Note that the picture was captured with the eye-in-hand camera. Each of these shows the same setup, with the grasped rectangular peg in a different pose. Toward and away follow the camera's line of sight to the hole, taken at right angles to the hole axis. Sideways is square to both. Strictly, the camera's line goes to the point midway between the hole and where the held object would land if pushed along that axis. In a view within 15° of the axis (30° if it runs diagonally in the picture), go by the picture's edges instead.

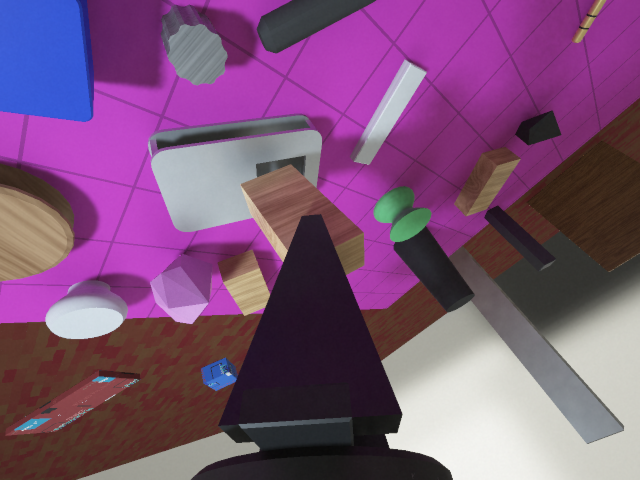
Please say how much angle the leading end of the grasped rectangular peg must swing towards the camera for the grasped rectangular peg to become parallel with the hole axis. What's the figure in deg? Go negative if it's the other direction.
8.8
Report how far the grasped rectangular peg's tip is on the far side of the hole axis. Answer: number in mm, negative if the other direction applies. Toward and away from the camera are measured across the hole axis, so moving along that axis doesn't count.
-7
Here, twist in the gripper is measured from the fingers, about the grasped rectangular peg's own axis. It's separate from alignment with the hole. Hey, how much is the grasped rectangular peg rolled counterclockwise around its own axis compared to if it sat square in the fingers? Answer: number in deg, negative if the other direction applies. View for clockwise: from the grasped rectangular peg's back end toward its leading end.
1.5
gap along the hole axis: 15 mm

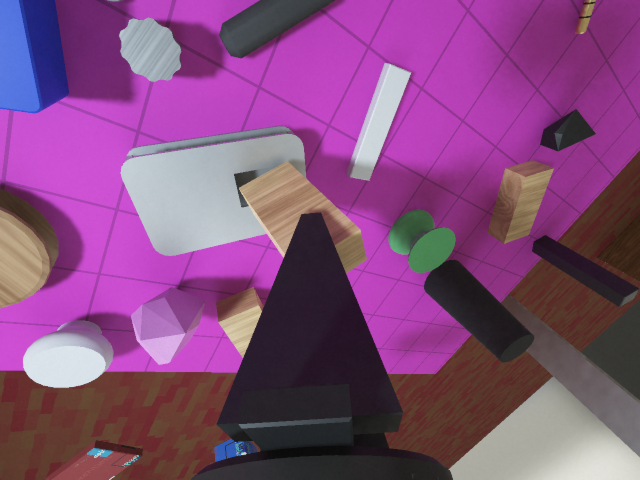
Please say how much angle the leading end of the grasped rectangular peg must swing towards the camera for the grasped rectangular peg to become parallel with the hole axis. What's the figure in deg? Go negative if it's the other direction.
-8.1
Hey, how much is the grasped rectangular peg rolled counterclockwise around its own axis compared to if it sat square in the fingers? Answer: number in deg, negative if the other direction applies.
10.0
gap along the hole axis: 5 mm

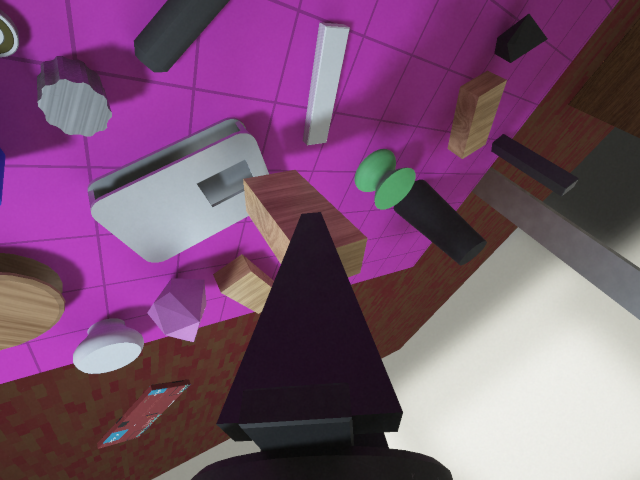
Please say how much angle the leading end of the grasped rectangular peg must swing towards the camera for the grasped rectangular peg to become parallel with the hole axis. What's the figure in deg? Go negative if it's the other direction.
9.5
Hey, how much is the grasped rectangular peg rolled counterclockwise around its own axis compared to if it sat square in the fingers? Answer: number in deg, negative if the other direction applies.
-10.8
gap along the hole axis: 23 mm

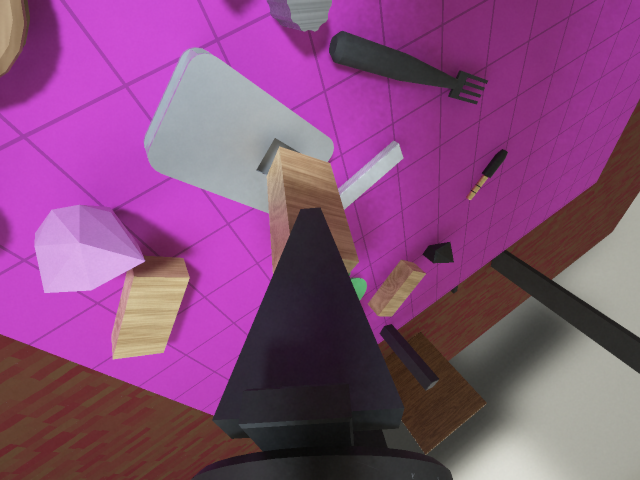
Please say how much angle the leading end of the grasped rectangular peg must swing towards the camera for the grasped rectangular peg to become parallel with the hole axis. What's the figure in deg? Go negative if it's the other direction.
5.8
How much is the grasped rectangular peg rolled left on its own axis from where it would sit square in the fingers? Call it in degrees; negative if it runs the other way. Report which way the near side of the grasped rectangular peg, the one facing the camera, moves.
-30.6
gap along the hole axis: 13 mm

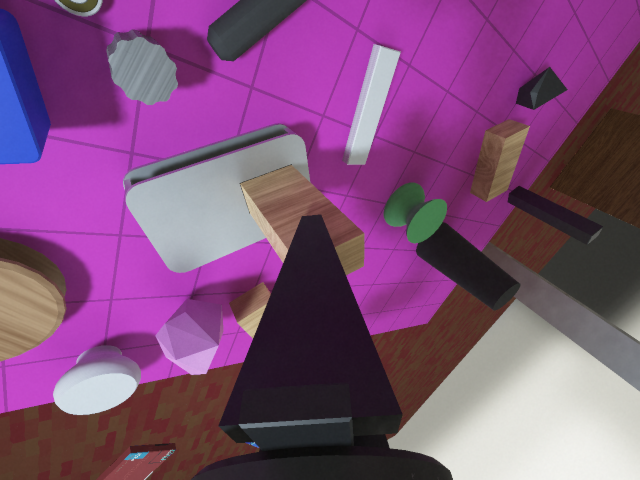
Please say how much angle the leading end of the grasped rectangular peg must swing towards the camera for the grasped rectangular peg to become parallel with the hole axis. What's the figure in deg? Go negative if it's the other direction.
0.0
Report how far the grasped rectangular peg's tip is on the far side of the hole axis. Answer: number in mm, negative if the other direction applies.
0
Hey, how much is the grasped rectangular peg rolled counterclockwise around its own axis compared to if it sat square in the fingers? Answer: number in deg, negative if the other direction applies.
0.0
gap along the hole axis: 0 mm

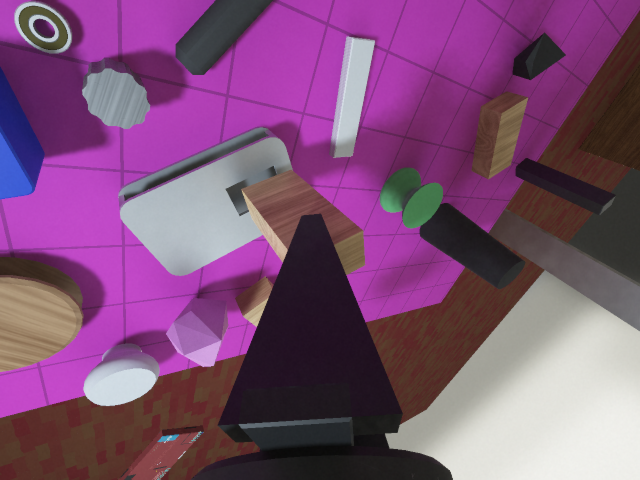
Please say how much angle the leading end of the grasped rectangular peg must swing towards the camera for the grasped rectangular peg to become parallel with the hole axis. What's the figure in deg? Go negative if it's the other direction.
3.0
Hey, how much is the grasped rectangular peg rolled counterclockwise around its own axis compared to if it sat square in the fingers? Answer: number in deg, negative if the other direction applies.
1.0
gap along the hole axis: 10 mm

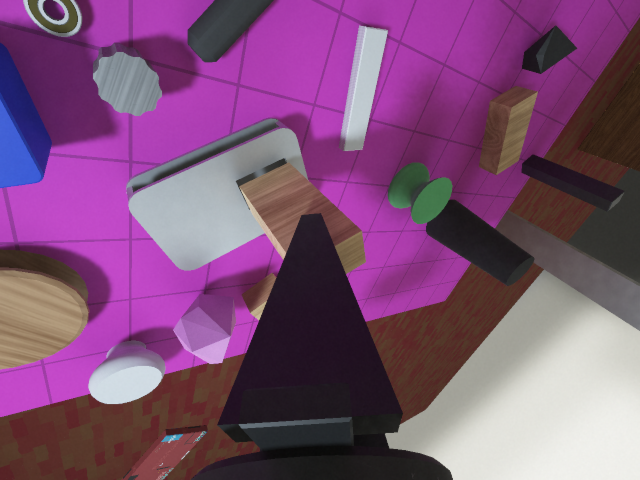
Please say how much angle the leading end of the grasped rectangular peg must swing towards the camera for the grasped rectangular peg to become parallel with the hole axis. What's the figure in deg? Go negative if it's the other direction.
0.0
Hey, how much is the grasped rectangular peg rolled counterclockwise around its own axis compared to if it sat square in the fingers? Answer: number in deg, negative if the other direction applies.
6.3
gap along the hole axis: 6 mm

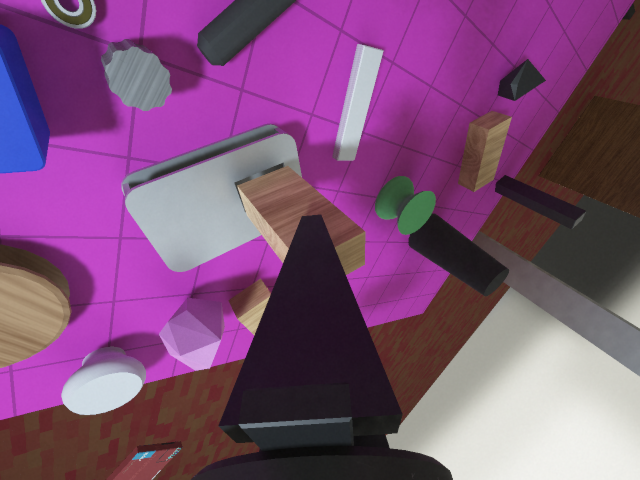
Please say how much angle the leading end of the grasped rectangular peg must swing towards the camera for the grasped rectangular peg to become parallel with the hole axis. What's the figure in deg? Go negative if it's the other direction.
0.0
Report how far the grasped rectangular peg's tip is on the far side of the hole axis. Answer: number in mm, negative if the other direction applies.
-3
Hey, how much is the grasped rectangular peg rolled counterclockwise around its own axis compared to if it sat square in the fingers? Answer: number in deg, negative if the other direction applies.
0.0
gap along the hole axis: 8 mm
